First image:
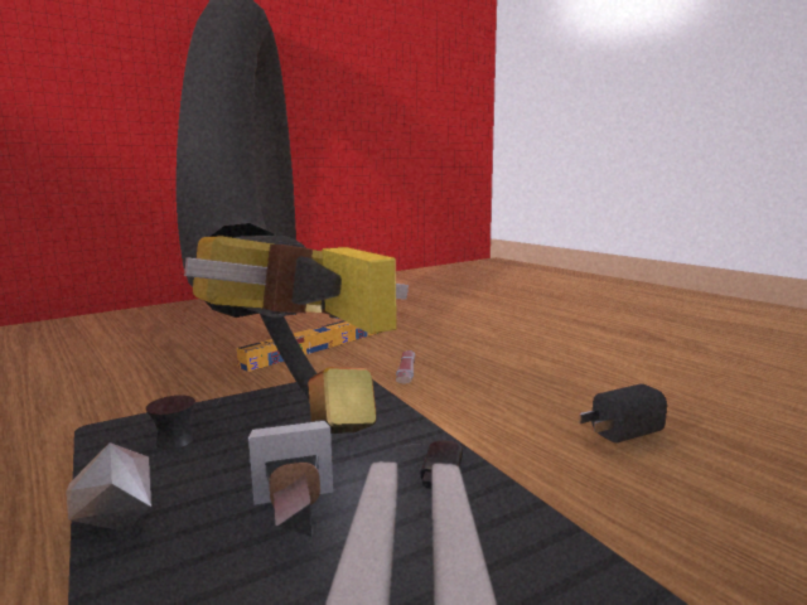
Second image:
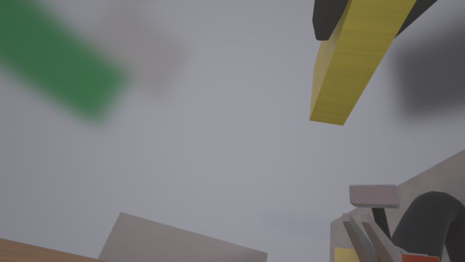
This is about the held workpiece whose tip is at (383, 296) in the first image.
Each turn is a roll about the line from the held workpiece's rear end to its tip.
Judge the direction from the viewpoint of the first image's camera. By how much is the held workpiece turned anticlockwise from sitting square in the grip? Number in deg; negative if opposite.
13

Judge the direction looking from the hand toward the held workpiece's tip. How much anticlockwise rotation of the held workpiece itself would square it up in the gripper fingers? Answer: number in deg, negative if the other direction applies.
13

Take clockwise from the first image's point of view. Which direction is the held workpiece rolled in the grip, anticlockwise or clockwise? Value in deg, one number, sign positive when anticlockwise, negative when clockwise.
13

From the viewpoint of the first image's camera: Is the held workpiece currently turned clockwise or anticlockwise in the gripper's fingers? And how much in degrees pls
anticlockwise, 13 degrees
